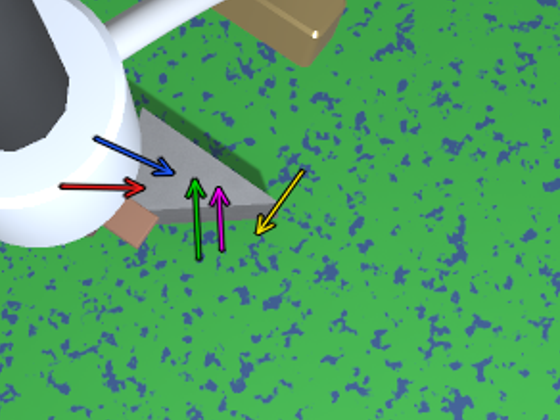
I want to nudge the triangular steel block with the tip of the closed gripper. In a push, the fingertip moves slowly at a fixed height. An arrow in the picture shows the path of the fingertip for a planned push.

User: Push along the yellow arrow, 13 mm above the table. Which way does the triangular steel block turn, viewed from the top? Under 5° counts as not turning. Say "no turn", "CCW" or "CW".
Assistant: CW
